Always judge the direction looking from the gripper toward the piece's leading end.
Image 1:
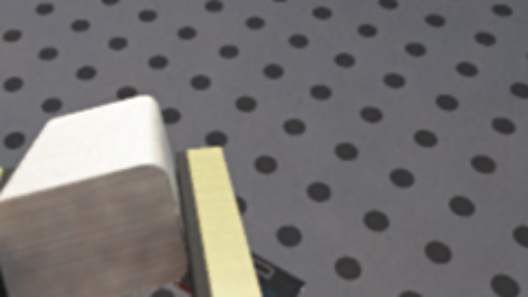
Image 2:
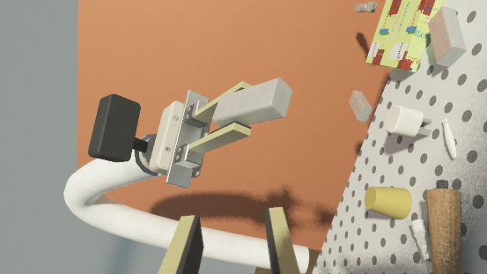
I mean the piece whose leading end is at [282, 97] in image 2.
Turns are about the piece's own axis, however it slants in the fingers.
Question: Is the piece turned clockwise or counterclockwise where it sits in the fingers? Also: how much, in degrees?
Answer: 9° counterclockwise

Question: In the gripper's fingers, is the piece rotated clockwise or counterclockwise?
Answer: counterclockwise
